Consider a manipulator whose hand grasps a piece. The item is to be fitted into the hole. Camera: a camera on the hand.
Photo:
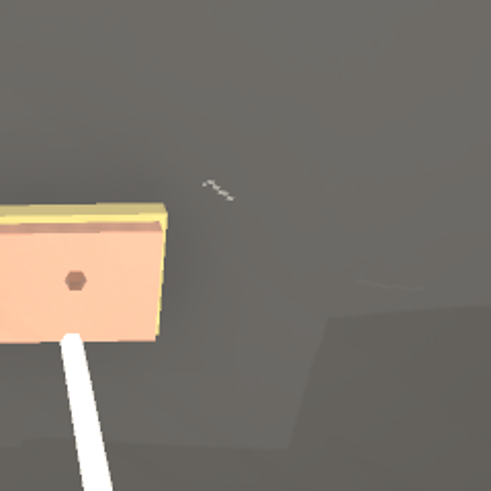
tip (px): x=71, y=341
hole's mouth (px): x=75, y=280
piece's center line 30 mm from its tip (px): x=94, y=469
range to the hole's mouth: 14.3 cm
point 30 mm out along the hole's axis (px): x=85, y=368
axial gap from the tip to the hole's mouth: 21.8 mm
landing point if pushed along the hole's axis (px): x=66, y=280

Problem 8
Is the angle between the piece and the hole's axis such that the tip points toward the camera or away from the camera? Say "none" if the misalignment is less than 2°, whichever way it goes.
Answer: toward

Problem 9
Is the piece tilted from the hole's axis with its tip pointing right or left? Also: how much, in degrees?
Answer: left, 2.6°

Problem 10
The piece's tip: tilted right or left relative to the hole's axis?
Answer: left

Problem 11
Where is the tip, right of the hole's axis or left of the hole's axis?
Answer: left
